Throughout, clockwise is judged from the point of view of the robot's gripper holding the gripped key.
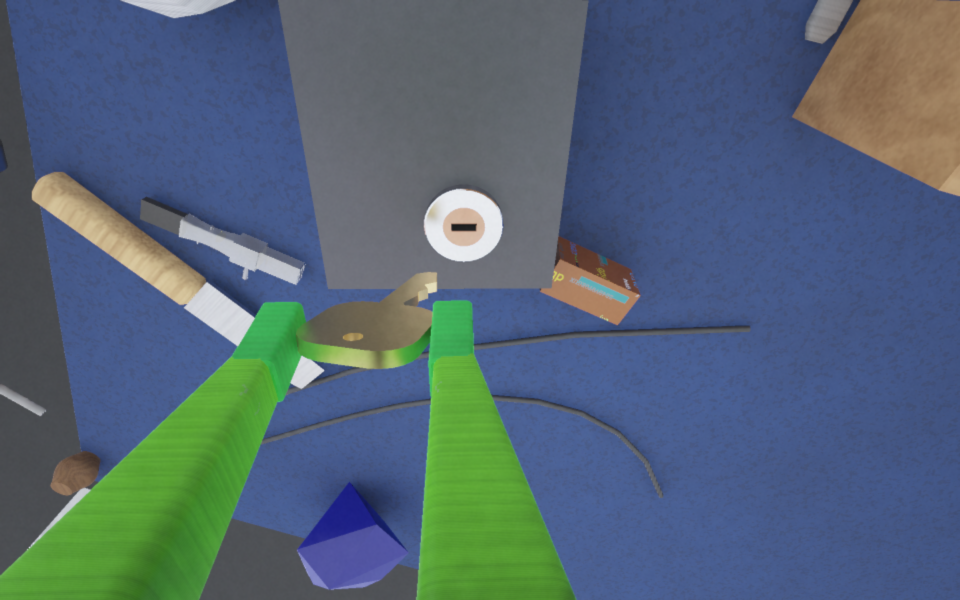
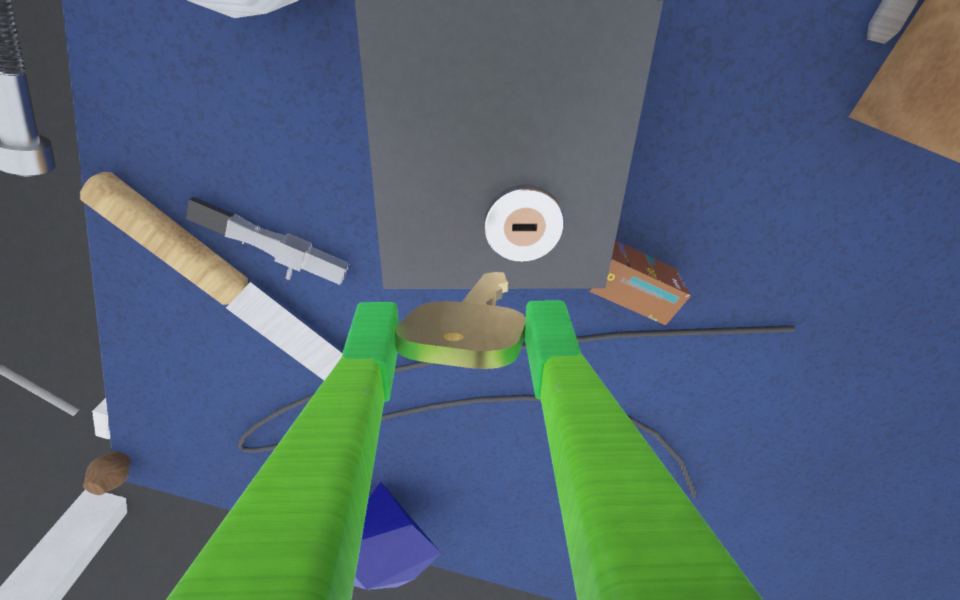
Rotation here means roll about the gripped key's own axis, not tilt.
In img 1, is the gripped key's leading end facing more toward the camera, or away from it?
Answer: away
